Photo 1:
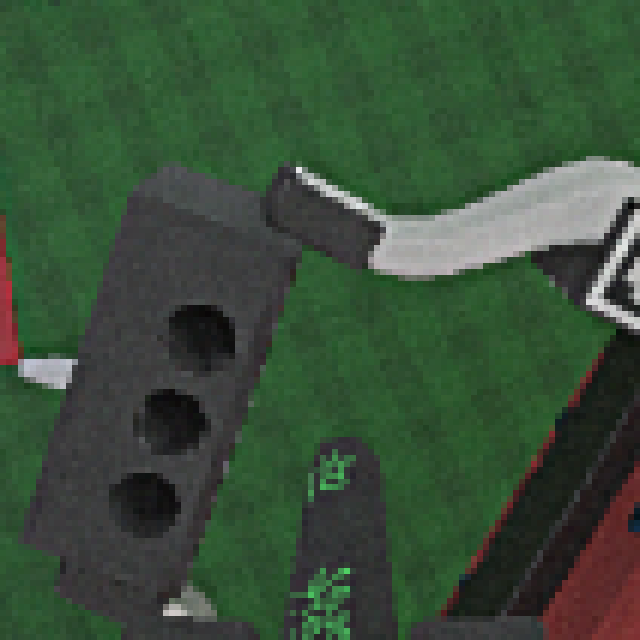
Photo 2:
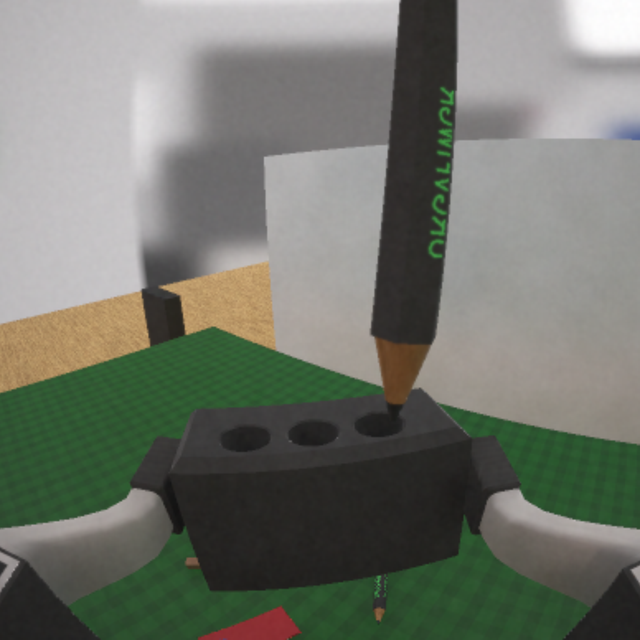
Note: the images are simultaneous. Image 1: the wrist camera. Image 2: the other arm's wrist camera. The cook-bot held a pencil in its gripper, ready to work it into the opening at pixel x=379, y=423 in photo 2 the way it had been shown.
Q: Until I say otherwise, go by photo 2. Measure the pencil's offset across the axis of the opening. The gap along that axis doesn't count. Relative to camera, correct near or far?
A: Far
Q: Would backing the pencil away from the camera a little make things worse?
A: No
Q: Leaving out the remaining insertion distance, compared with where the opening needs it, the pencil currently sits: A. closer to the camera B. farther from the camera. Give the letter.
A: A
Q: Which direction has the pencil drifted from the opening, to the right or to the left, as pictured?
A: It has drifted to the right.
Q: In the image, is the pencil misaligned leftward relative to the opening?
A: No
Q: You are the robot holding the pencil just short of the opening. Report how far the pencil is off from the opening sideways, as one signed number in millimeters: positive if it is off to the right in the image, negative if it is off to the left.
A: +2.1 mm
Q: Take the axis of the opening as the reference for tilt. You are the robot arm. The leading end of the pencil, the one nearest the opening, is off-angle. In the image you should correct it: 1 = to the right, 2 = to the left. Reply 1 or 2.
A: 1
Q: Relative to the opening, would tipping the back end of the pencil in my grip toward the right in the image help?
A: No
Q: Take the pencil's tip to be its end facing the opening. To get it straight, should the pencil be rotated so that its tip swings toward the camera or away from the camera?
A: Away from the camera
